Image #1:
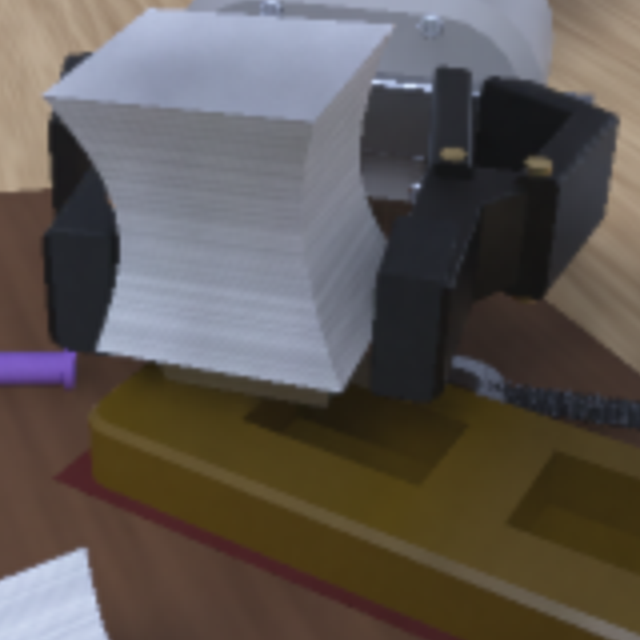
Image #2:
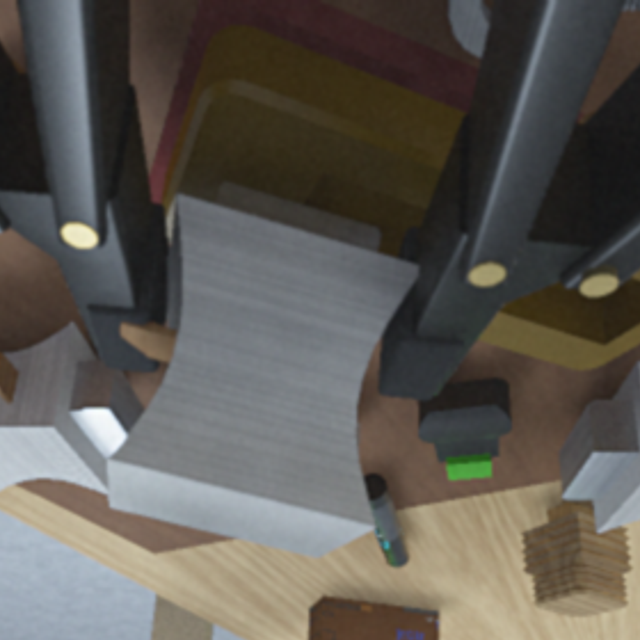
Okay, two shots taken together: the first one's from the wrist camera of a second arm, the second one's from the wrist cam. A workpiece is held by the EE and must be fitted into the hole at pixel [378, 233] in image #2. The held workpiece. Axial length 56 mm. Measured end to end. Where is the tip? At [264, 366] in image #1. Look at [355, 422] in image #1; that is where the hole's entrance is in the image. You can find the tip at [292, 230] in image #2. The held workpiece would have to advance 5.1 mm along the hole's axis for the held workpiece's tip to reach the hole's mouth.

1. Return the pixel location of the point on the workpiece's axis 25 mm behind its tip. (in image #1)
[247, 240]

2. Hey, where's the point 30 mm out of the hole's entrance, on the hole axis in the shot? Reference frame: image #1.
[364, 265]

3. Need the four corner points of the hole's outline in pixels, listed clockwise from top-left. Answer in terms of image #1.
[241, 419], [300, 365], [470, 424], [419, 487]

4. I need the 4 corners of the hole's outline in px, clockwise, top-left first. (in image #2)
[323, 172], [480, 228], [424, 284], [282, 238]

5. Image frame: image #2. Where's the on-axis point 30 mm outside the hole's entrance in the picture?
[369, 370]

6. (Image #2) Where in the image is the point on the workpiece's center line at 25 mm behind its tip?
[265, 351]

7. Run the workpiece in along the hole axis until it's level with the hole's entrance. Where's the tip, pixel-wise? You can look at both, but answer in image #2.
[294, 207]

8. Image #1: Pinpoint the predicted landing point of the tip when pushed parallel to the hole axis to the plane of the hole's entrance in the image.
[263, 391]

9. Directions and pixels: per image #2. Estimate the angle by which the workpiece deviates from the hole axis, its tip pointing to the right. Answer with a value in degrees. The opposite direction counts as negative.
6.3

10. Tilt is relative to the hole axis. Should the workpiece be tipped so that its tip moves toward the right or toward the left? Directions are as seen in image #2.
Its tip should move toward the left.

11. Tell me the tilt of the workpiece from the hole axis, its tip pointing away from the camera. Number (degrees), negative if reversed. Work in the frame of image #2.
-3.6

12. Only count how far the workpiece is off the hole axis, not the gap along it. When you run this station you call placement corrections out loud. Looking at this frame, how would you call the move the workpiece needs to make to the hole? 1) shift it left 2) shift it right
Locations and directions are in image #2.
2

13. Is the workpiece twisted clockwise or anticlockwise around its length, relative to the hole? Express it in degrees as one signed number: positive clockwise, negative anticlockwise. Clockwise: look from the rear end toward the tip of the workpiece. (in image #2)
-8.4

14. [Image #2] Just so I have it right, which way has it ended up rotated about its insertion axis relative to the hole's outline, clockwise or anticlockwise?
Anticlockwise

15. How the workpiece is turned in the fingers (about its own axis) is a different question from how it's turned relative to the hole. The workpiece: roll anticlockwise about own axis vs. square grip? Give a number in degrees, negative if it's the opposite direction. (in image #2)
-9.3

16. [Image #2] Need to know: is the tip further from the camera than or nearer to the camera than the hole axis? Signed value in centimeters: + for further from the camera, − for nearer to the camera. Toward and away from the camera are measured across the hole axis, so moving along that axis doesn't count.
-0.63

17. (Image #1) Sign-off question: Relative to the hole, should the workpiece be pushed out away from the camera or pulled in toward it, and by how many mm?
In toward the camera, 8.0 mm

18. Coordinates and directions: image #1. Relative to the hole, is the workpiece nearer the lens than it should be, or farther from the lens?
Farther

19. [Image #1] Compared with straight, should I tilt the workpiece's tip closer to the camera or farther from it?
Closer to the camera.

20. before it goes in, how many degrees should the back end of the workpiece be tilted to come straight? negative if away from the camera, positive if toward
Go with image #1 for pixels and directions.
-2.9°
